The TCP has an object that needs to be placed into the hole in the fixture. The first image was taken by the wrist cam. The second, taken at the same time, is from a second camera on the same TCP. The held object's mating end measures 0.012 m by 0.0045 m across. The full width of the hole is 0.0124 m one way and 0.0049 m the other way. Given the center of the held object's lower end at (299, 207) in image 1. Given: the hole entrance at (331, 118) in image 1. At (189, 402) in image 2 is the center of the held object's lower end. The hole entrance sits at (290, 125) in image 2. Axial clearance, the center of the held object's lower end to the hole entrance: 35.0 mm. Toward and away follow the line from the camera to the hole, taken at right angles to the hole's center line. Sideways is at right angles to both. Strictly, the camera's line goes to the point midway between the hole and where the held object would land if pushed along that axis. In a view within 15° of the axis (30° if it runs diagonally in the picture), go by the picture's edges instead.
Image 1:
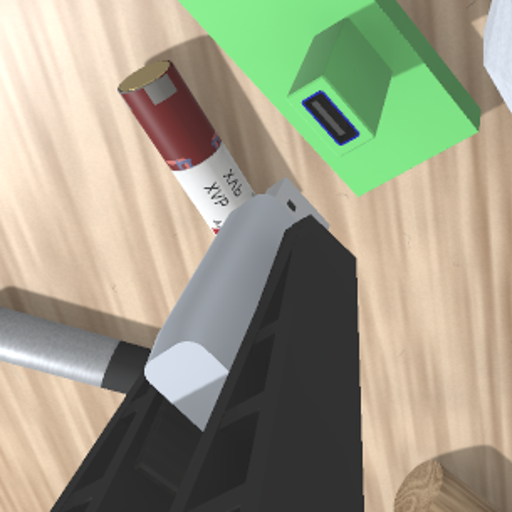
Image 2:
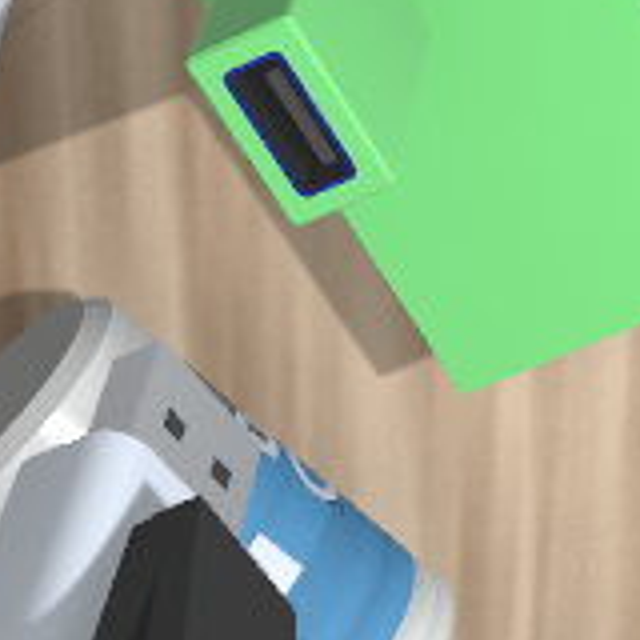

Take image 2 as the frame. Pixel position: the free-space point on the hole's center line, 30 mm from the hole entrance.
(222, 325)
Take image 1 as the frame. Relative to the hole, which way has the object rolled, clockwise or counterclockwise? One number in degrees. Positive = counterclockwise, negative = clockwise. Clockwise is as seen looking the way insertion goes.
2
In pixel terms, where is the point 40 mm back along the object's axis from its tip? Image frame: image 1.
(233, 350)
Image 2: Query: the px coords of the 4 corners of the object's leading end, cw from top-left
(111, 357), (163, 336), (264, 446), (214, 465)
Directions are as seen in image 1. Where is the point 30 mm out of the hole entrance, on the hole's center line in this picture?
(299, 205)
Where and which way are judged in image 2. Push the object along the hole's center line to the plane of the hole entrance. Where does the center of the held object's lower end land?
(273, 159)
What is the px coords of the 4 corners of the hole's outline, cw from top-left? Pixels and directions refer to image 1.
(303, 102), (321, 91), (358, 134), (340, 144)
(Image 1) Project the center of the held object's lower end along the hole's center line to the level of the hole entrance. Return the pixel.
(335, 104)
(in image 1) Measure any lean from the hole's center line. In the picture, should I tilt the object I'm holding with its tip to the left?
Yes
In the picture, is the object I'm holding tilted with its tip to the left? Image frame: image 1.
No
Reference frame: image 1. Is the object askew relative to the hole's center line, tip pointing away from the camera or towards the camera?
Away
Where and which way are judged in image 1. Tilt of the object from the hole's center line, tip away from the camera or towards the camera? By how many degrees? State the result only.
Away, 8°
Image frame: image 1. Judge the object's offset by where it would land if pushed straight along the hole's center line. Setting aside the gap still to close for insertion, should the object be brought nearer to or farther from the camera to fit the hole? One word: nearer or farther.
farther
